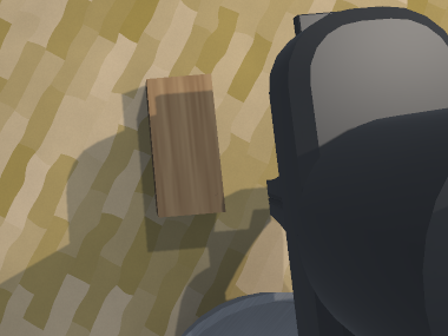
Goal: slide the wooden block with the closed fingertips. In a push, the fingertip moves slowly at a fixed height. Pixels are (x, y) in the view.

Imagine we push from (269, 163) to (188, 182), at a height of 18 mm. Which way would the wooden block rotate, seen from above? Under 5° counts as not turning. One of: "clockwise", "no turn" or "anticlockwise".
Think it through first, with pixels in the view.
In the view, it goes mostly left.
The center of mass is at (183, 144).
The push's line passes below the center of mass.
Pushing left, below the center of mass, turns it clockwise.
Answer: clockwise
